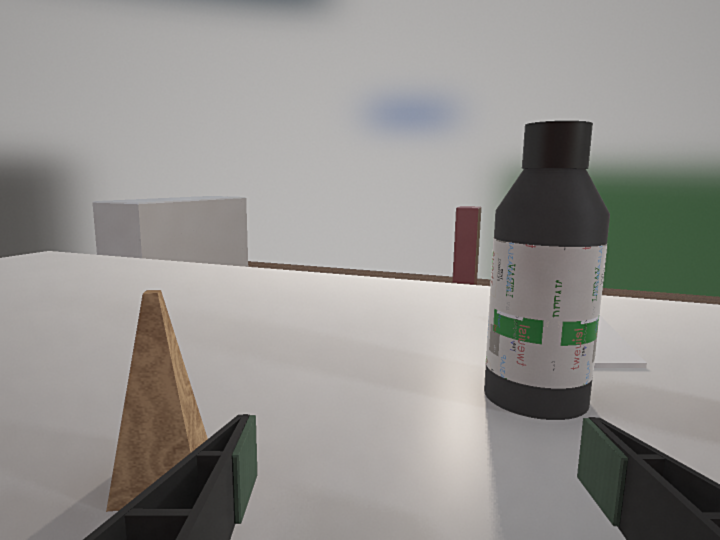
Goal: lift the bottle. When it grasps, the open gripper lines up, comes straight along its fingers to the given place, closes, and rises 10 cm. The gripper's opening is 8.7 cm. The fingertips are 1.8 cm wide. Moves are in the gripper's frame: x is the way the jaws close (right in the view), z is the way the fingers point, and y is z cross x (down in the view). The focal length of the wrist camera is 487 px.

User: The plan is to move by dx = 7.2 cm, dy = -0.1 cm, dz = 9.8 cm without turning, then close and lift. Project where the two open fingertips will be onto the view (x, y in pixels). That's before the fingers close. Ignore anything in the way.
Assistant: (453, 332) and (638, 334)

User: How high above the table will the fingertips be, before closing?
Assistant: 3.4 cm

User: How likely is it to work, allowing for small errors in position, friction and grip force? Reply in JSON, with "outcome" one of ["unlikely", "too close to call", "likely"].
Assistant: {"outcome": "likely"}

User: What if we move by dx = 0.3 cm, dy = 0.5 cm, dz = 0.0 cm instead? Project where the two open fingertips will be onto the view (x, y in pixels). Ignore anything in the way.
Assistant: (269, 461) and (589, 463)

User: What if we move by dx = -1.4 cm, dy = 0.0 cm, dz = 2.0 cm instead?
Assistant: (224, 411) and (506, 413)

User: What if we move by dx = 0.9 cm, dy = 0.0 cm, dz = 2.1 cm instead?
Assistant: (299, 408) and (577, 411)

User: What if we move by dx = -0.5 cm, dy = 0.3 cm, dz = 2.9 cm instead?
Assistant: (259, 404) and (522, 407)

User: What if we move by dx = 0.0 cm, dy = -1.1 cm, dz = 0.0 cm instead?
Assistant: (256, 407) and (583, 409)

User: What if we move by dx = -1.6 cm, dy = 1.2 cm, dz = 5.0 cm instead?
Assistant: (241, 400) and (472, 402)

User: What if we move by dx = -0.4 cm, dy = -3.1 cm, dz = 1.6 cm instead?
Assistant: (251, 316) and (551, 319)

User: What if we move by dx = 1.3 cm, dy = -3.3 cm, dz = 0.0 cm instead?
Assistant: (304, 327) and (641, 330)
